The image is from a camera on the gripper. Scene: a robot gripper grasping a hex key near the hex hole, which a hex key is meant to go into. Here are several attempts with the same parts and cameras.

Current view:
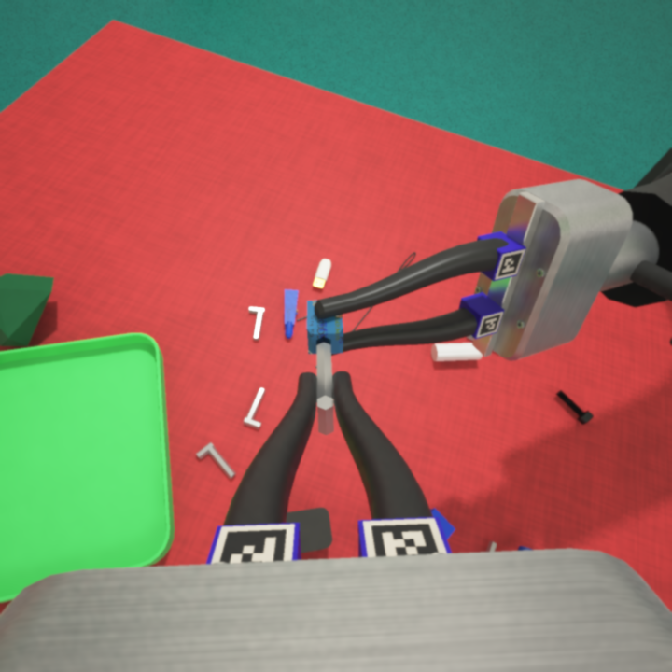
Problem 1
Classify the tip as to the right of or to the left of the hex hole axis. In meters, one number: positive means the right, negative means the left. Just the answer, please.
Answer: 0.0000

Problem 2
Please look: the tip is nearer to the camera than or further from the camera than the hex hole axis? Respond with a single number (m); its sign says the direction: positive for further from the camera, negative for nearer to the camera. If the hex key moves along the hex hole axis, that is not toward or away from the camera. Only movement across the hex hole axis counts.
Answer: 0.0000

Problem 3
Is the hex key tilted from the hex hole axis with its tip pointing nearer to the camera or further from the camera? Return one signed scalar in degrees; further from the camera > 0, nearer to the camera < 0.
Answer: 0

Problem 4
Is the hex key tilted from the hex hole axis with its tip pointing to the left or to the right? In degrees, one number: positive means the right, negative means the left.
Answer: 0

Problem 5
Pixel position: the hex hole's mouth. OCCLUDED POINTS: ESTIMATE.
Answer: (323, 342)

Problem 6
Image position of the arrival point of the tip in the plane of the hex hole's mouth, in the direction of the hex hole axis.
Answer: (323, 342)

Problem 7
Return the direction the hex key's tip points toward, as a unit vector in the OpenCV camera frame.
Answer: [-0.04, -0.65, 0.76]

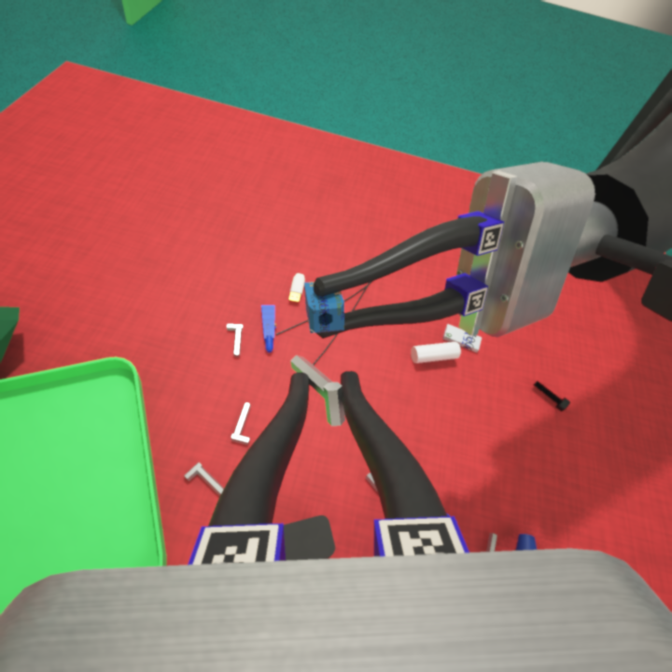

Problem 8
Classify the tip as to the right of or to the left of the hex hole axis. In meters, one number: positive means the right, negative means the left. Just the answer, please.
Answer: -0.0169

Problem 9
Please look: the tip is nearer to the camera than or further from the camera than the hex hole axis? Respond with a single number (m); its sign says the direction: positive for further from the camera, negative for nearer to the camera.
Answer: 0.0122

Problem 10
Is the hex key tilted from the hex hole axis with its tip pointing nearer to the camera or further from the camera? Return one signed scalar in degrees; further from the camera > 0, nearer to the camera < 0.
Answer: 12

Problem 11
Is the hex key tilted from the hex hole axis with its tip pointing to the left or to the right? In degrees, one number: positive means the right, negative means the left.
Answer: -21

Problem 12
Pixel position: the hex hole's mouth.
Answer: (325, 319)

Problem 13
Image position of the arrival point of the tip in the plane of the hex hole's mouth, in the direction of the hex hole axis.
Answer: (294, 345)

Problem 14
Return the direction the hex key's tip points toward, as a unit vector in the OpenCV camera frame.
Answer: [-0.47, -0.31, 0.83]

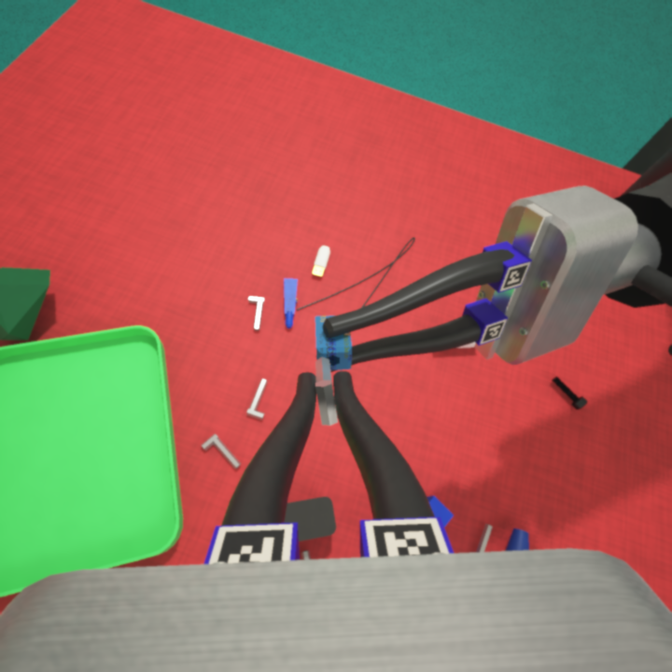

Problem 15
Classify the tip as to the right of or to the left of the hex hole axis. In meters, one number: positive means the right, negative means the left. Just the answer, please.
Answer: -0.0047

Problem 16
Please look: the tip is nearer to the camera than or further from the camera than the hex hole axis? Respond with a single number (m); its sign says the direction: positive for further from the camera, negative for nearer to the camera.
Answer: -0.0002

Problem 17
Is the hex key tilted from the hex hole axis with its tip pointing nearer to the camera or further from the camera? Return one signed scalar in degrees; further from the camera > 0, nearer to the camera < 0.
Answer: 31

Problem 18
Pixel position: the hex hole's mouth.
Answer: (332, 360)

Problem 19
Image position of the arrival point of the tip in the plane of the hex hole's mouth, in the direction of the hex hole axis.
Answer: (322, 361)

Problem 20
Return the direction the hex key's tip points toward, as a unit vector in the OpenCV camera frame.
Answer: [-0.05, -0.25, 0.97]

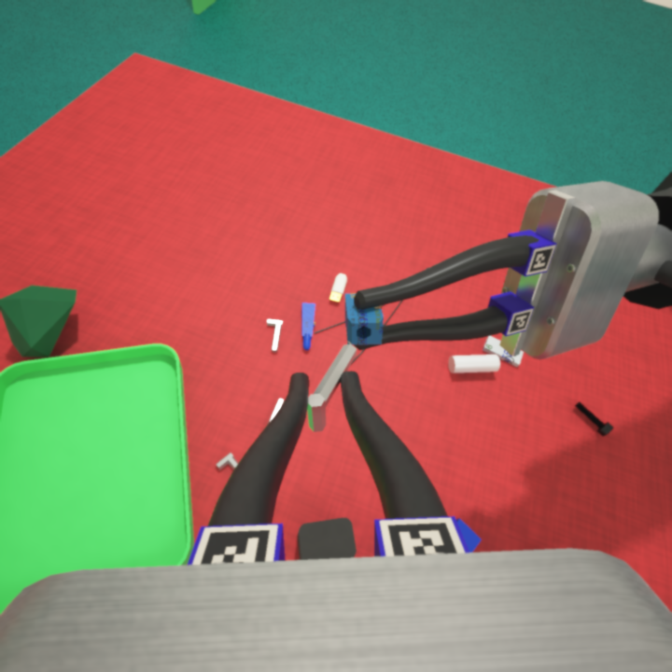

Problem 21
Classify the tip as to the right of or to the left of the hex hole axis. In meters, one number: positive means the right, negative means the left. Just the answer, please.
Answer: -0.0071

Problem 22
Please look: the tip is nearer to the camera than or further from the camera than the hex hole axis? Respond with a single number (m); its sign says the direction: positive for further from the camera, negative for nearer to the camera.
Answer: 0.0008

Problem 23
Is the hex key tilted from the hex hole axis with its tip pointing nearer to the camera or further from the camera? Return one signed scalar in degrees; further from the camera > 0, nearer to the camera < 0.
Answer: -1

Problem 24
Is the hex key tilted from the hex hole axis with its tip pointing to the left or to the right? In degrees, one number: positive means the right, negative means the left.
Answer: 27

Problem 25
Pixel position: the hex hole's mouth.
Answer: (363, 332)

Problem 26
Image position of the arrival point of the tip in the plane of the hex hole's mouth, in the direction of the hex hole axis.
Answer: (349, 335)

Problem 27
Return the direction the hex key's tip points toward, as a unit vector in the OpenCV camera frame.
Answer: [0.40, -0.61, 0.68]

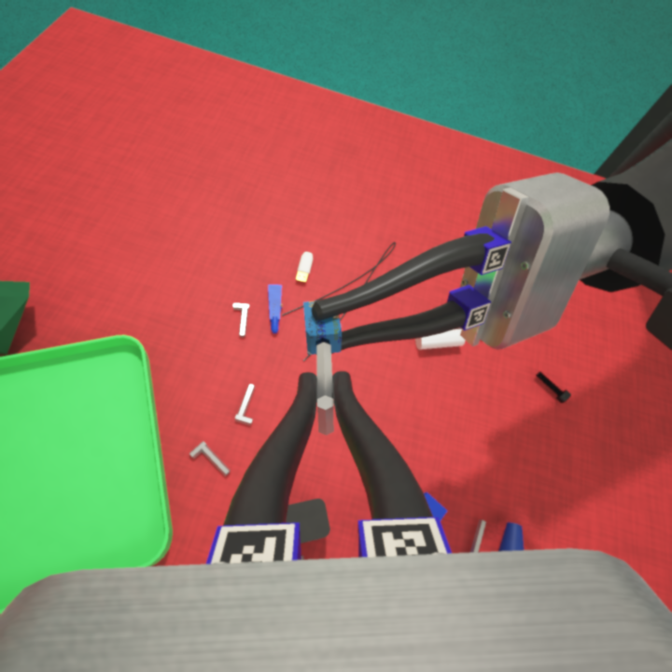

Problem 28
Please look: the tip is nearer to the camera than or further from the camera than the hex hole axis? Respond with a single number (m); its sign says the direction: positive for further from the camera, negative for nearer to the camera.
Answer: -0.0036

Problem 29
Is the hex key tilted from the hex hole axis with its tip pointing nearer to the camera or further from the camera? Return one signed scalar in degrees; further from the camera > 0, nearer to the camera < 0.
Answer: 2

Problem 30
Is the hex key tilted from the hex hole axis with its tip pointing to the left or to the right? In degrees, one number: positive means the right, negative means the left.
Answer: 4

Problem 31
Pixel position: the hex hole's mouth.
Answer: (322, 343)

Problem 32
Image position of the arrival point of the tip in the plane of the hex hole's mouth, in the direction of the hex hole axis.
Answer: (322, 337)

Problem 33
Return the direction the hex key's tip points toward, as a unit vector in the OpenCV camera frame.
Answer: [-0.04, -0.65, 0.76]
